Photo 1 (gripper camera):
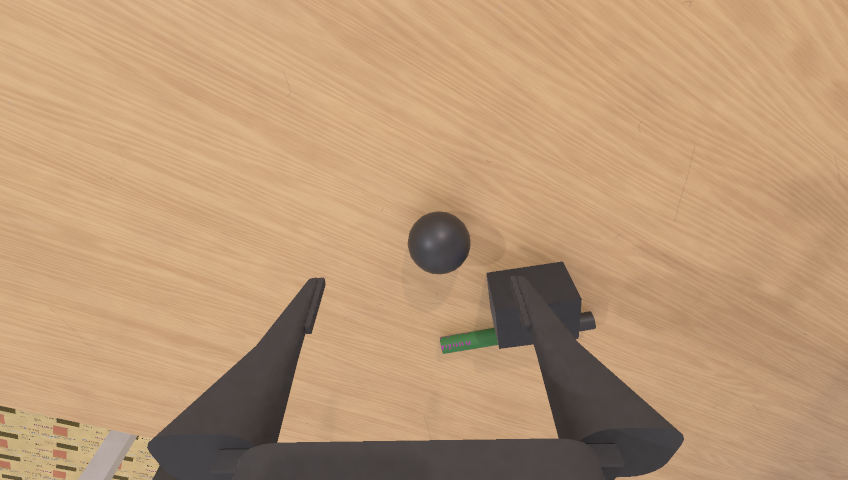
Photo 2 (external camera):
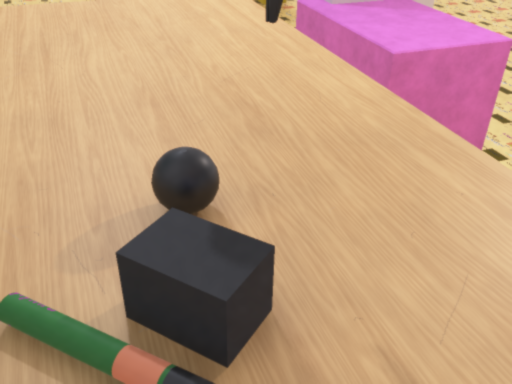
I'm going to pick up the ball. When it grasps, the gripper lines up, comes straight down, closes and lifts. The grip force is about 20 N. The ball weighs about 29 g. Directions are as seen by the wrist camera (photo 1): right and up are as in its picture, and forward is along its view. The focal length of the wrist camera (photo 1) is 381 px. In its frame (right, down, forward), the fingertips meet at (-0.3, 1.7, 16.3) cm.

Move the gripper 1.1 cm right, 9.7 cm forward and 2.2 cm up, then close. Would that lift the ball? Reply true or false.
false
